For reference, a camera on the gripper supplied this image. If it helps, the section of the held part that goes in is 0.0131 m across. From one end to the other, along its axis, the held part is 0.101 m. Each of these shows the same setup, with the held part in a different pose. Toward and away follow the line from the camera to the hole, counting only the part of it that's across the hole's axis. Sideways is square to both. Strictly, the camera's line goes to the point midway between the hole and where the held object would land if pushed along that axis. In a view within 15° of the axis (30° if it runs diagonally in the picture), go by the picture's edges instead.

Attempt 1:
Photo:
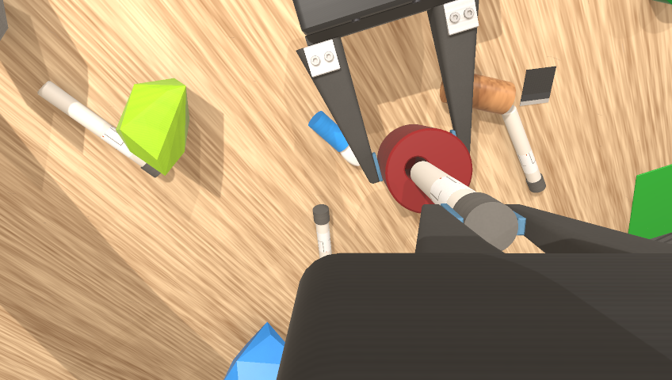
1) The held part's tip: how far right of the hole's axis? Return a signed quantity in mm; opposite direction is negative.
0.0
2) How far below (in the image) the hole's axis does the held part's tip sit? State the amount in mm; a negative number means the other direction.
0.0
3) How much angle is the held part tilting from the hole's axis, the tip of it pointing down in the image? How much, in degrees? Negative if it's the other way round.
0
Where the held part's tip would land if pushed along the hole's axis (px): (417, 169)

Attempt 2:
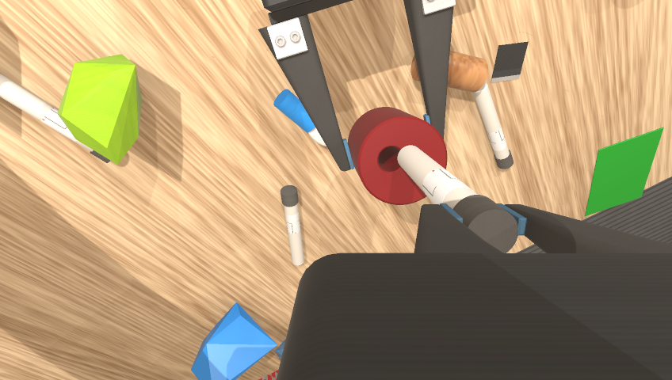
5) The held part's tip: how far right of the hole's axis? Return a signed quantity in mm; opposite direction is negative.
8.4
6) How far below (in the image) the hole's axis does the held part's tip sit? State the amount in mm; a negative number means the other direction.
-2.4
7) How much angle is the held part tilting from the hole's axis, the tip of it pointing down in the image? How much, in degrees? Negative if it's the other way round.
-1
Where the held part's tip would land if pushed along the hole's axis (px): (406, 154)

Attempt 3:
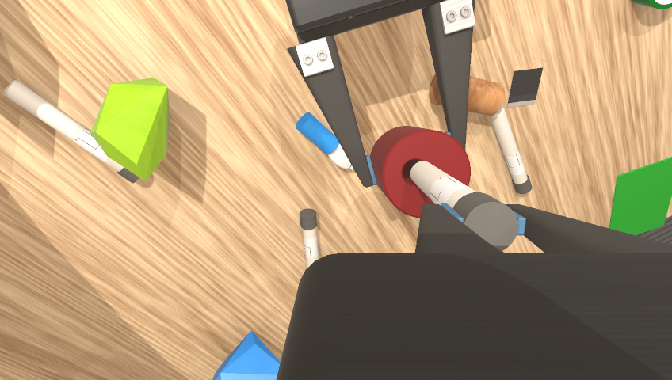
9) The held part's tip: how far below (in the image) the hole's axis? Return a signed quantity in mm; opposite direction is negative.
-1.6
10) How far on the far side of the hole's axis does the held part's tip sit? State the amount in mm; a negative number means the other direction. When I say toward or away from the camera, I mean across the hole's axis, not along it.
1.7
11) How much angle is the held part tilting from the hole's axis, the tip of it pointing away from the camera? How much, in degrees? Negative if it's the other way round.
3
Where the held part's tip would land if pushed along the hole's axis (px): (419, 171)

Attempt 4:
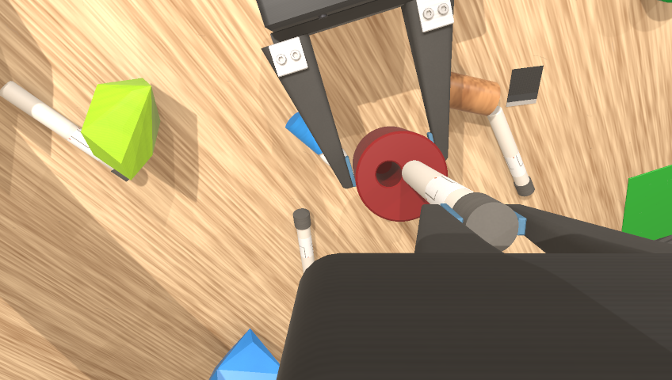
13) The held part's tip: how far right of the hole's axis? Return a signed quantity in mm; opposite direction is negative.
12.9
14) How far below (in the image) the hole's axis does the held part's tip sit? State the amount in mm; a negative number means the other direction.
-1.3
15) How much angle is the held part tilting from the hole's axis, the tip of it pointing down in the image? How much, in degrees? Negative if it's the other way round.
0
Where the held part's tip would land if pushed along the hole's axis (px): (413, 172)

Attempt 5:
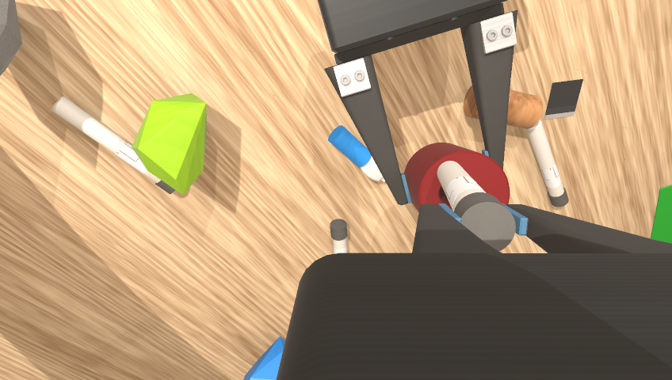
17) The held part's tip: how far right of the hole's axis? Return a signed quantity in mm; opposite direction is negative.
-2.8
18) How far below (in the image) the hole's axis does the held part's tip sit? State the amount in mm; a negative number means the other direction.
-11.9
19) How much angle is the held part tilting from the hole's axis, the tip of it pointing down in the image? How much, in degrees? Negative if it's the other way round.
0
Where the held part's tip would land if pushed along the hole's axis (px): (448, 172)

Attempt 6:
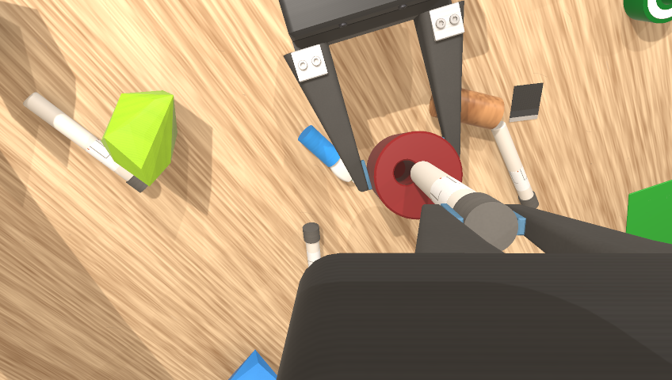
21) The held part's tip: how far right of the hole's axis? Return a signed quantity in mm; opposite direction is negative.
6.9
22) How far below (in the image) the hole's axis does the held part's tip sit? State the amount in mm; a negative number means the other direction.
-0.4
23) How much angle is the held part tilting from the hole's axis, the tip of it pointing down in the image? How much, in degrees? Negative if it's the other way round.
-5
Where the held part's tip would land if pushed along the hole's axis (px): (419, 172)

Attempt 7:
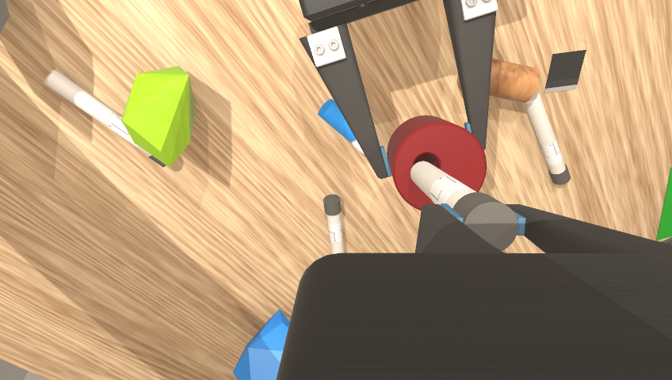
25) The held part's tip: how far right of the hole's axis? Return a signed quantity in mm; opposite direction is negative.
-2.3
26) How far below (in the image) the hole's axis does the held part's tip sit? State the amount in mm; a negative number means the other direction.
3.5
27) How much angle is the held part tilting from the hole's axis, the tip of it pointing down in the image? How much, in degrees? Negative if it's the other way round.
3
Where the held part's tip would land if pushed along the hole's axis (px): (422, 172)

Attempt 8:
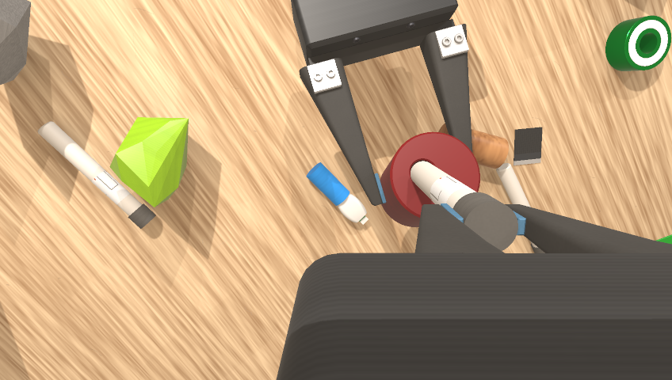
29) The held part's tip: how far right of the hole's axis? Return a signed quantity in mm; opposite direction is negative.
-1.6
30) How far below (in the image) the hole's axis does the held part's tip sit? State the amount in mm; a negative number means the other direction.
1.5
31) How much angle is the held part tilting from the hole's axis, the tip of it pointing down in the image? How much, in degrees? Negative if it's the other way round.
-20
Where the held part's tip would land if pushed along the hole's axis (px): (420, 174)
